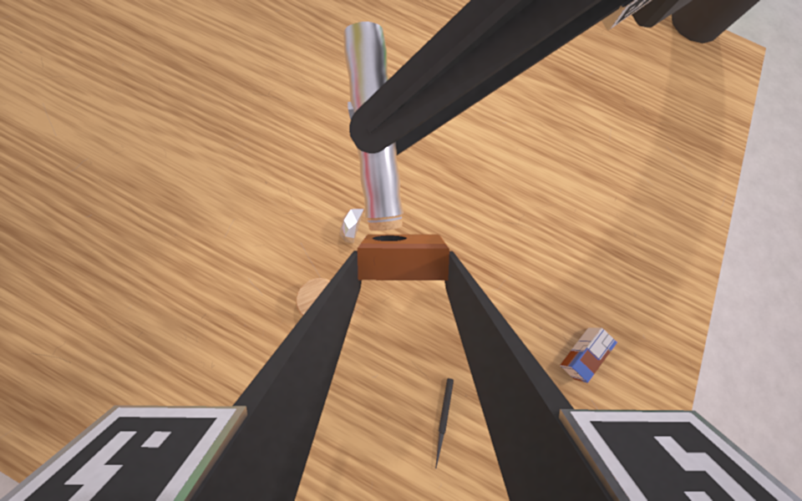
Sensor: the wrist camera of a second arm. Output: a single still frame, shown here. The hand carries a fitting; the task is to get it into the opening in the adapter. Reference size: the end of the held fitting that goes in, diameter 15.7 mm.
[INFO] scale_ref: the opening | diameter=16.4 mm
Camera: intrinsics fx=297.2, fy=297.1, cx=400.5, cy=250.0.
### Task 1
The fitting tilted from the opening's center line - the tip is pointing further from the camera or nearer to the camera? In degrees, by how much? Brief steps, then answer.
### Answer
If it were straight, the fitting would be seen about 81° from end-on
It's seen about 83° from end-on
Its back end leans 83 - 81 = 2° further from the camera, so its tip points nearer to the camera
So: 2° nearer
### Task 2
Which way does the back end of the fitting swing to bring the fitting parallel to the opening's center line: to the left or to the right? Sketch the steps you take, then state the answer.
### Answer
Tip at (385, 228)
50 mm back along its center line: (372, 113)
If it were straight, that would be at (384, 112)
The difference has a component of 12.2 px to the left
At about 2.34 px/mm, that's 12.2 / 2.34 = 5.2 mm
Its back end leans asin(5.2 / 50) = 6° that way, so its tip points to the right
So: right
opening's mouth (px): (389, 238)
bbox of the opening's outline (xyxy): [372, 235, 406, 241]
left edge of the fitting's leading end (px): (369, 229)
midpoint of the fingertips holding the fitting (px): (364, 145)
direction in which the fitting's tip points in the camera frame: [0.10, 0.97, 0.20]
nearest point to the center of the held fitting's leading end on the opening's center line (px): (389, 227)
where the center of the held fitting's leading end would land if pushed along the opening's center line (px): (385, 238)
